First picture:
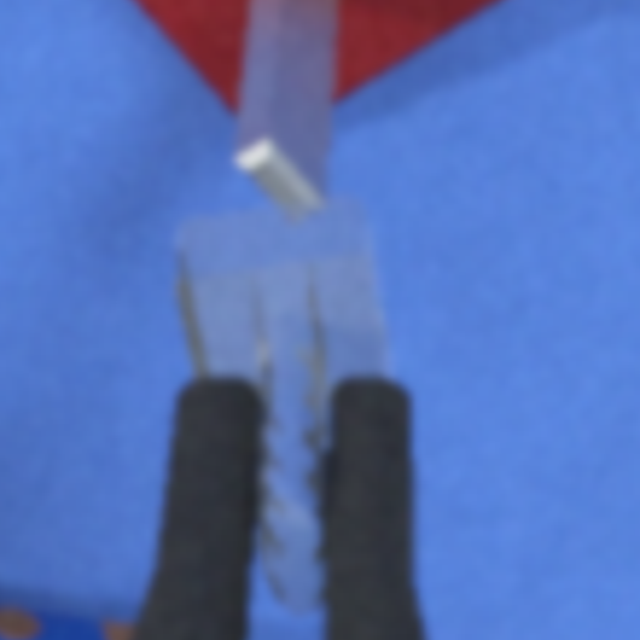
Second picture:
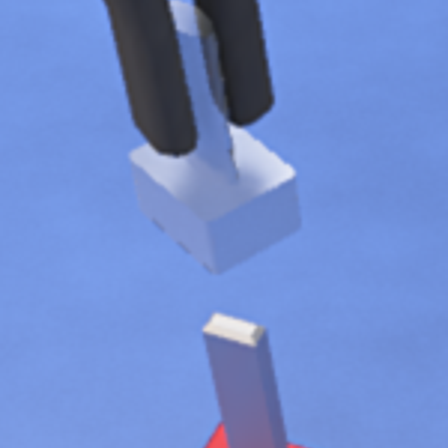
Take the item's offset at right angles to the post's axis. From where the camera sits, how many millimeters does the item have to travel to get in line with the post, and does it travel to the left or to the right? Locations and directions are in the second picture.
1.0 mm, to the left

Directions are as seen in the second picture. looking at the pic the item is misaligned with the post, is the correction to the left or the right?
to the left

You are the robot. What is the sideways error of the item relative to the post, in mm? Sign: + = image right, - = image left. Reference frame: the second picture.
+1.0 mm

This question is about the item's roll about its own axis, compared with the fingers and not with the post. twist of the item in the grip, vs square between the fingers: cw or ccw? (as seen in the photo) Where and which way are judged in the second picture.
ccw

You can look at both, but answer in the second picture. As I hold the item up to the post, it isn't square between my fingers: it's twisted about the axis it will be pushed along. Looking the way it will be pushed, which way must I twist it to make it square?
Clockwise

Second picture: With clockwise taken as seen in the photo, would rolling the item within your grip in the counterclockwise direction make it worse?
Yes

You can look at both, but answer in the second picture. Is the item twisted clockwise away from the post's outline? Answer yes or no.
Yes

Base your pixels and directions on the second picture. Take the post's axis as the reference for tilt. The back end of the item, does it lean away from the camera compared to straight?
Yes

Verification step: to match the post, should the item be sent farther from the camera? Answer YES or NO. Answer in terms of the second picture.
NO

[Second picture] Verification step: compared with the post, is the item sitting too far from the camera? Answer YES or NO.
YES
